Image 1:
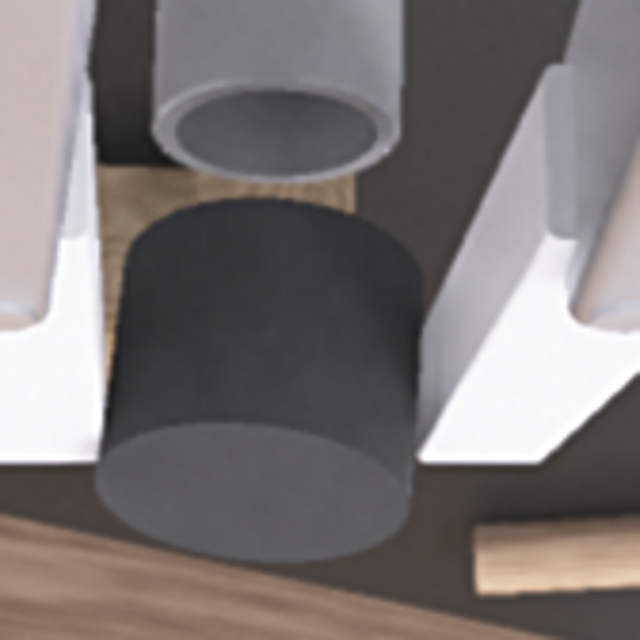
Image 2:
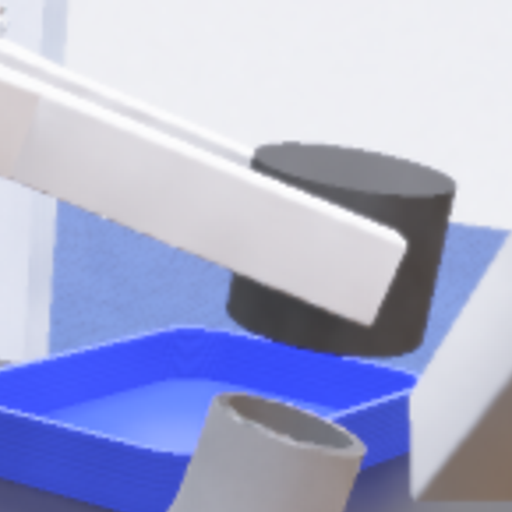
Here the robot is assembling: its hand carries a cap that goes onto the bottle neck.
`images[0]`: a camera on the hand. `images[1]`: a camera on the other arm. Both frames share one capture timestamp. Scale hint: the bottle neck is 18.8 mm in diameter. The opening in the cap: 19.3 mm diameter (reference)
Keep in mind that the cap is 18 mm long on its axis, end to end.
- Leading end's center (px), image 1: (274, 279)
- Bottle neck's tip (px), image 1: (276, 135)
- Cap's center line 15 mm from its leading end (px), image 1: (255, 458)
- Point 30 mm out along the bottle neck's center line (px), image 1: (266, 517)
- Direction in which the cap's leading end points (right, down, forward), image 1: [0.11, -0.93, 0.36]
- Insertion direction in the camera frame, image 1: [0.04, -0.98, 0.19]
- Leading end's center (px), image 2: (323, 326)
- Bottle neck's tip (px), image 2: (290, 421)
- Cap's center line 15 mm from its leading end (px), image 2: (349, 195)
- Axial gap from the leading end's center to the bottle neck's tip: 12 mm
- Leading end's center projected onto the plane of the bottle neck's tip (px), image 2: (289, 420)
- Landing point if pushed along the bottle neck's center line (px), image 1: (277, 134)
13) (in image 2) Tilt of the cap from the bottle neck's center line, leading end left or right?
Right
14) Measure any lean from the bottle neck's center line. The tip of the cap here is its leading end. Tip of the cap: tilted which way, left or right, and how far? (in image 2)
9° to the right
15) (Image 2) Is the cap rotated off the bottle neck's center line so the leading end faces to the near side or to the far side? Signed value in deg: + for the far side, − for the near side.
6
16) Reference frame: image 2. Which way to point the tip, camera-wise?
Toward the camera.
